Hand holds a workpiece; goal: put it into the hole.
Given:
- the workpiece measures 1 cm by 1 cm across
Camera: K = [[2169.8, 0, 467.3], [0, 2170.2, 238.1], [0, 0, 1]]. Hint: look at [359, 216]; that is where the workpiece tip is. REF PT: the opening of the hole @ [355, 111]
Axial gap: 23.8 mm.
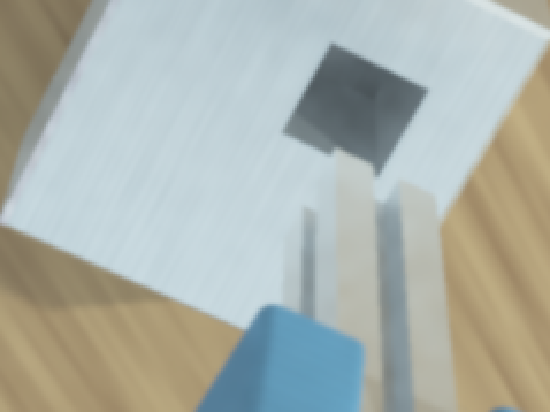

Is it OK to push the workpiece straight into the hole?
Yes. It's lined up and straight, so push it straight in.
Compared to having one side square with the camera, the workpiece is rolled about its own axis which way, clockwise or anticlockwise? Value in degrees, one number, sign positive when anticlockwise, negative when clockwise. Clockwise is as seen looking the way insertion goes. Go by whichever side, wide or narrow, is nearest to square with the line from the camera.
-29
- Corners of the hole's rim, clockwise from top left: [331, 41], [429, 89], [377, 178], [280, 132]
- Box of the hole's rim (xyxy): [280, 41, 429, 178]
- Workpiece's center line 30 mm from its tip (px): [364, 391]
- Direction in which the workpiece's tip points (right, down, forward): [-0.06, -0.46, 0.89]
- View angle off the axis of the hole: 24°
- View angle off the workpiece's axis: 27°
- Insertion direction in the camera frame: [-0.06, -0.45, 0.89]
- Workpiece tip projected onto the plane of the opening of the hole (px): [356, 109]
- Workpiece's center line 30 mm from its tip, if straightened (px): [365, 390]
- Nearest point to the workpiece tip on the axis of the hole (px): [358, 218]
